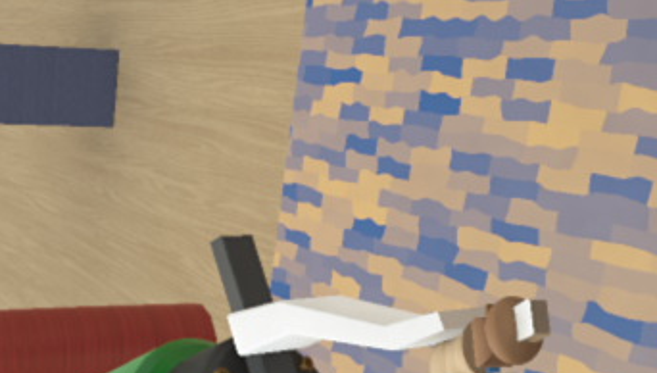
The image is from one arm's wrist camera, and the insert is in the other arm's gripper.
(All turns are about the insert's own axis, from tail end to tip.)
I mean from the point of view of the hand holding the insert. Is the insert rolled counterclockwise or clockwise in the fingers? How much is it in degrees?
Counterclockwise, 15°
